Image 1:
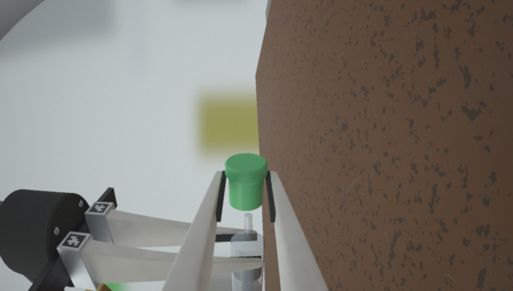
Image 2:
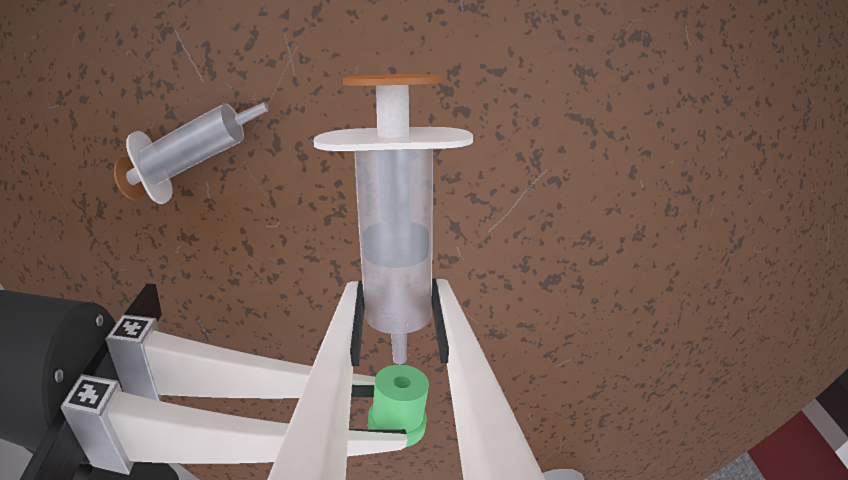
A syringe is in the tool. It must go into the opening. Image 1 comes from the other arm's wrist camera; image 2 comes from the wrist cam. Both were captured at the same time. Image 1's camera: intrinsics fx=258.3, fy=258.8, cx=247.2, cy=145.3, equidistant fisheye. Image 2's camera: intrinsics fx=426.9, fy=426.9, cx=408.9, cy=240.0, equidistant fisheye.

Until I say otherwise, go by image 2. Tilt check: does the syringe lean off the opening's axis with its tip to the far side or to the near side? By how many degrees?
Far side, 1.2°

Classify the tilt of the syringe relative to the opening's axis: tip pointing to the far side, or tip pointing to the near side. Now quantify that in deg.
Far side, 1.2°

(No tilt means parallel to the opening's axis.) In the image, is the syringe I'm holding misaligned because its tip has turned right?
Yes

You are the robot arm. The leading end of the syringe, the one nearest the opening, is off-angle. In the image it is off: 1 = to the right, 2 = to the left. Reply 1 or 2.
1

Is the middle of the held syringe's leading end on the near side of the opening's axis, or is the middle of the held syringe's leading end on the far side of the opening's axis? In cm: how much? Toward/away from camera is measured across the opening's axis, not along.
Far side, 0.11 cm

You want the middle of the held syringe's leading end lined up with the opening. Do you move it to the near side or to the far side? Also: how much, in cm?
Near side, 0.11 cm

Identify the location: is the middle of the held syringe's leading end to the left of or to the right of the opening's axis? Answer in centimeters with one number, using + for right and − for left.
-0.16
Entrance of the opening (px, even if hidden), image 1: (245, 200)
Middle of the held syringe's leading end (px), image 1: (248, 214)
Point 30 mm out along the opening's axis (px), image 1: (245, 239)
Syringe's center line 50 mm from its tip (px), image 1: (247, 276)
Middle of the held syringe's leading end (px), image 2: (399, 360)
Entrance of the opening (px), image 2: (402, 382)
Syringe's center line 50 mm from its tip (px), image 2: (395, 218)
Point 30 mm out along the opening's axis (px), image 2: (411, 309)
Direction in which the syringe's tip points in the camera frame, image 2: [0.01, 0.91, 0.42]
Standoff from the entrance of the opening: 0.88 cm
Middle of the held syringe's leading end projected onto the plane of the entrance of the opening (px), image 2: (397, 379)
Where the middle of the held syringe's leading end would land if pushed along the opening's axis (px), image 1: (248, 202)
